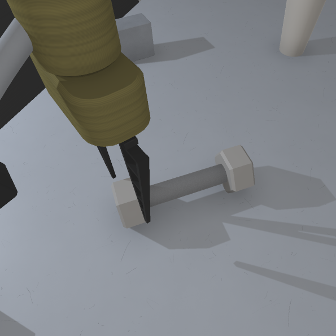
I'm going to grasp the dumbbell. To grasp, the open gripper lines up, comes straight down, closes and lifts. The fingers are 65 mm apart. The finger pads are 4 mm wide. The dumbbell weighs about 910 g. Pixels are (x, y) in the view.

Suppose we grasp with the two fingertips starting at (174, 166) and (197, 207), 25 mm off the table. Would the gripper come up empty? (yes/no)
no
